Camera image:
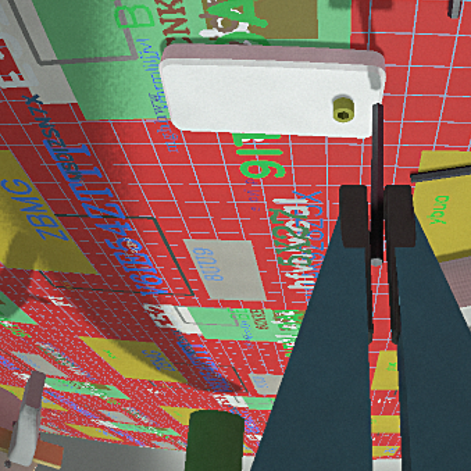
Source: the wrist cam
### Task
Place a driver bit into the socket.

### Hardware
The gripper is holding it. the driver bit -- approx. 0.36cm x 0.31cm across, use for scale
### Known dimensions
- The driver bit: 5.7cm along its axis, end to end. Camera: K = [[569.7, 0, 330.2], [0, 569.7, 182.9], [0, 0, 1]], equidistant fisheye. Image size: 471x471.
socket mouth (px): (343, 115)
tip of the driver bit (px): (377, 107)
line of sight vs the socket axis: 48°
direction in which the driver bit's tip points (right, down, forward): [0.07, -0.70, 0.71]
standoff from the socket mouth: 0.0015 m
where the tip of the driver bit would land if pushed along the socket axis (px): (377, 103)
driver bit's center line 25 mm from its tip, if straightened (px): (380, 176)
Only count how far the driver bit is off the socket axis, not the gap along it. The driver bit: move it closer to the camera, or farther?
Farther
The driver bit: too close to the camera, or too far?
Too close
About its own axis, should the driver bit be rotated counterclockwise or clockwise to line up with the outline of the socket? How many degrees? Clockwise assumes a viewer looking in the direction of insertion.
Unclear from this view: somewhere between 29° clockwise and 11° counterclockwise. A closer look or another angle would help.
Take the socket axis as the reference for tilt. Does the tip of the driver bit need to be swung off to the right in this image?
No.
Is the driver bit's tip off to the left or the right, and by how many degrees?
The right, 2°
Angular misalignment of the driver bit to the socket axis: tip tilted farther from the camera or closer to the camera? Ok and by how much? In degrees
11° farther
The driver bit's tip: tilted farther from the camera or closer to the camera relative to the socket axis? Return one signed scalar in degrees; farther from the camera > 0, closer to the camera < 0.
+11
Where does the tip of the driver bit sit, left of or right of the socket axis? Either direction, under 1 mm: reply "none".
right
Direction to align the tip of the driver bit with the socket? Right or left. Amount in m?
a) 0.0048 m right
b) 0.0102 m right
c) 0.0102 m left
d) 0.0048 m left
c
